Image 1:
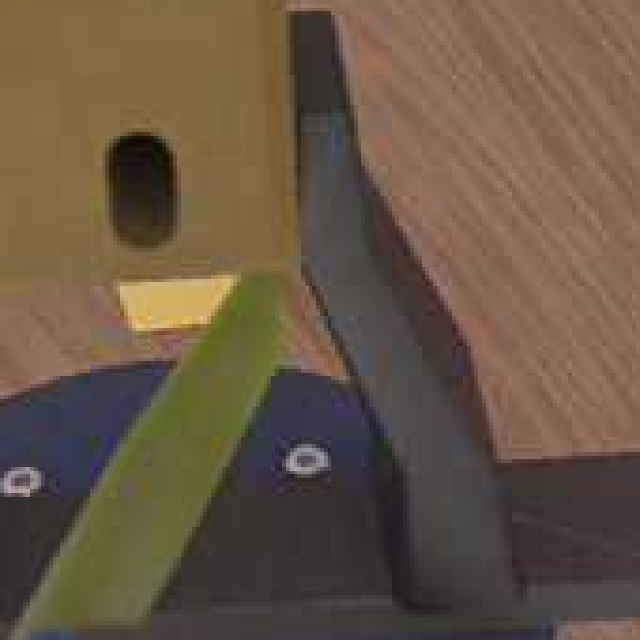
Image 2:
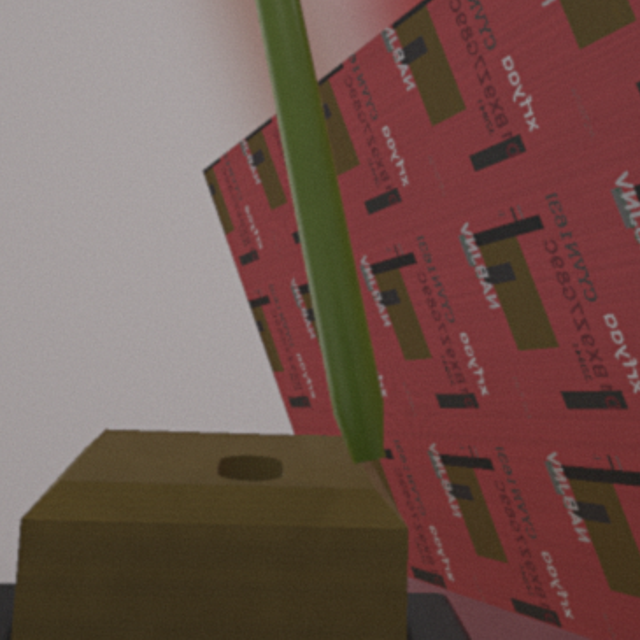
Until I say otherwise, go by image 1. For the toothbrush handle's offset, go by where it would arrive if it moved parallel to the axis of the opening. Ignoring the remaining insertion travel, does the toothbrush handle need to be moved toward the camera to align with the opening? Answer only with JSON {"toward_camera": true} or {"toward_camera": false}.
{"toward_camera": true}
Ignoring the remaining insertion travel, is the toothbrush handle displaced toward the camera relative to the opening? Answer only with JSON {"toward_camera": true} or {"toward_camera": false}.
{"toward_camera": false}
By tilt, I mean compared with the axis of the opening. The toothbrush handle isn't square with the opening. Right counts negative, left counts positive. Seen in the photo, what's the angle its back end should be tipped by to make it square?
-12°
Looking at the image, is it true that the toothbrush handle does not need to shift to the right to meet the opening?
Yes
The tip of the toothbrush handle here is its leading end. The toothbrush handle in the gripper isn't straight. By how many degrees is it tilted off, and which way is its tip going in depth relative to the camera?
11°, tip away from the camera
